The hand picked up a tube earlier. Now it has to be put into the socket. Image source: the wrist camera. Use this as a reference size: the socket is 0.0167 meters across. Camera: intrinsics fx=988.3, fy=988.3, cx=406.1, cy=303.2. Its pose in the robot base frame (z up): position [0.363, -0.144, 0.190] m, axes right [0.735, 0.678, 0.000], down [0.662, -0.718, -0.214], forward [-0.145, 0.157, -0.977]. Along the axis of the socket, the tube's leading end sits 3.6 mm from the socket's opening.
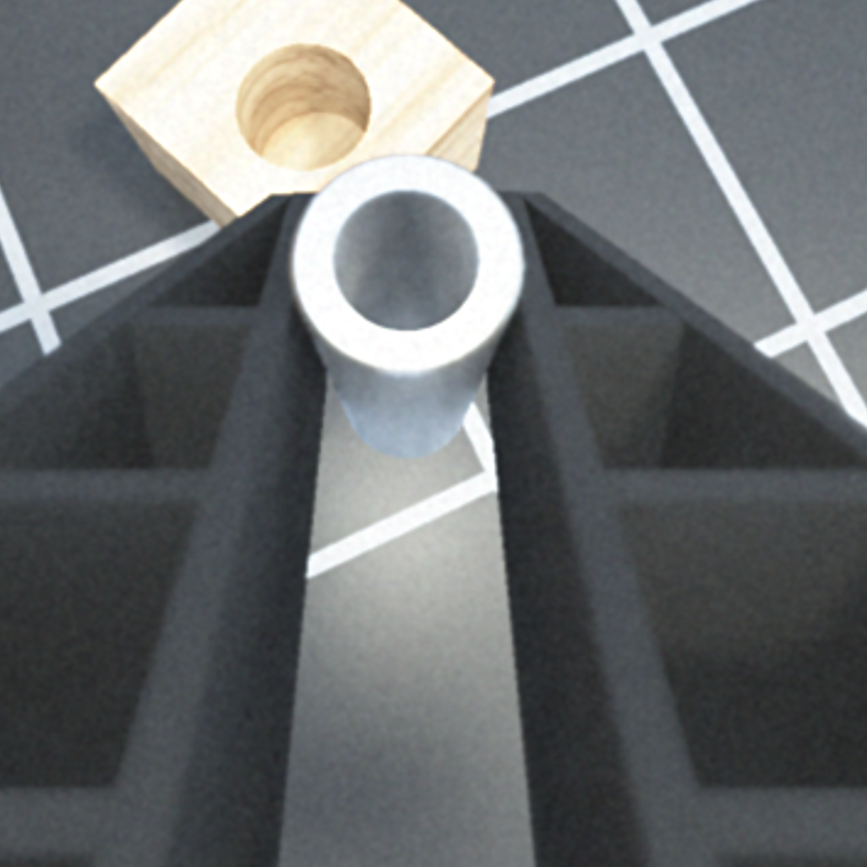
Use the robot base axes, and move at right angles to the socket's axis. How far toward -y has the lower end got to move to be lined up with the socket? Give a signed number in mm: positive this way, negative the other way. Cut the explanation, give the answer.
-17.6
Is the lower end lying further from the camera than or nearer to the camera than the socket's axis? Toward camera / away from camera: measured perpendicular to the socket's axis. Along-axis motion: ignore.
nearer
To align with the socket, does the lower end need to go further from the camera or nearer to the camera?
further
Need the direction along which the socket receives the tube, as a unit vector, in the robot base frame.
[0.00, 0.00, -1.00]
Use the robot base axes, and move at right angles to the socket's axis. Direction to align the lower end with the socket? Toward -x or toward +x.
-x
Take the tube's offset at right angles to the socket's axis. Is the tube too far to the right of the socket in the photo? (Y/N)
Y
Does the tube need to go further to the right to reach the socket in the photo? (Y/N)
N
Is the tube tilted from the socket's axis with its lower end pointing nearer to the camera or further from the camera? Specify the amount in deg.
nearer, 2°
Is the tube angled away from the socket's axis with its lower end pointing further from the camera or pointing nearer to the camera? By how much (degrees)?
nearer, 2°
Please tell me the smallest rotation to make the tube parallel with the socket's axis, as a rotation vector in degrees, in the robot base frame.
[1, 1, 0]
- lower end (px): [406, 395]
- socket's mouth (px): [303, 106]
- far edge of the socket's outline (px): [291, 44]
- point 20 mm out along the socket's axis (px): [283, 25]
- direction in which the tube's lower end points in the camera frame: [0.00, 0.24, 0.97]
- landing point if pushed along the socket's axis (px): [406, 399]
